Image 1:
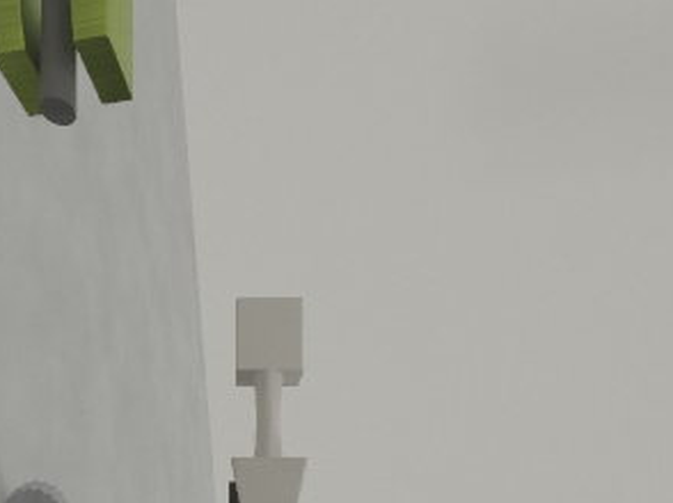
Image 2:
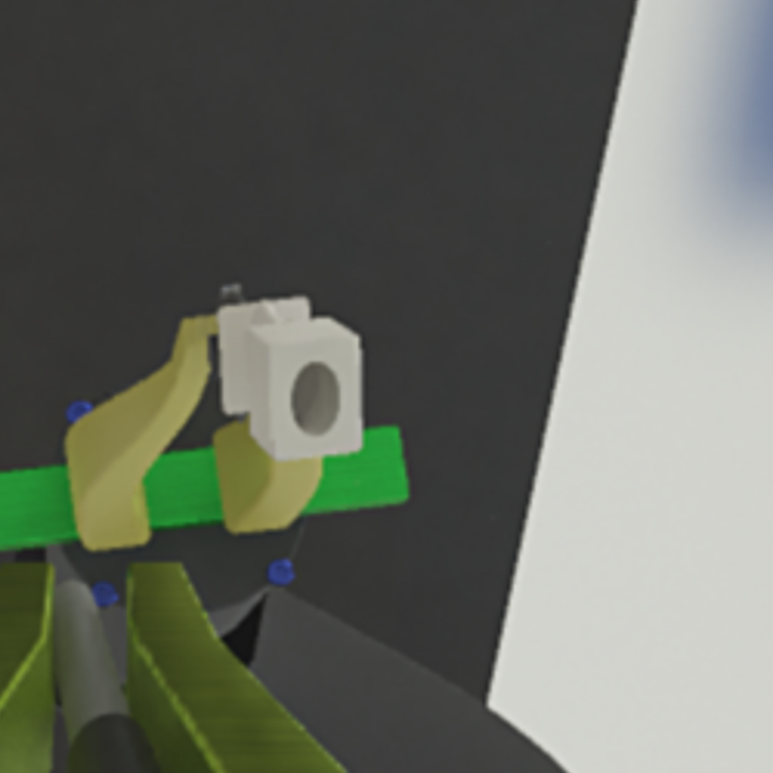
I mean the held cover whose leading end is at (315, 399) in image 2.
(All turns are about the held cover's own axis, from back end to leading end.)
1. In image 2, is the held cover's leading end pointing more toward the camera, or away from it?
Toward
